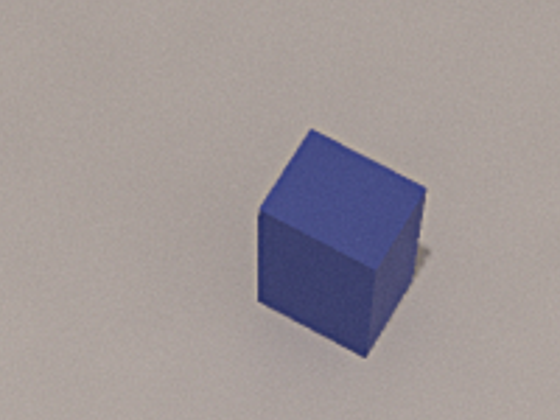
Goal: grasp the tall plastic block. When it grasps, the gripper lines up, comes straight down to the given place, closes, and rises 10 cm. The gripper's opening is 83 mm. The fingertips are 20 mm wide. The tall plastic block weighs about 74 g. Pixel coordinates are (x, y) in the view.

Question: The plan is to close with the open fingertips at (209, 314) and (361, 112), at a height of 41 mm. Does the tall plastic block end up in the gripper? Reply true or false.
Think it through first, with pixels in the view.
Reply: Way in: clear.
The fingers overlap it by 26 mm from their tips.
Width at the pads: 31 mm
Once gripped, the pads press on it head-on.
Weight: about 74 g
Center of mass: (338, 246), 17 mm horizontally from the middle of where it's gripped
The pads can hold that.
Answer: true
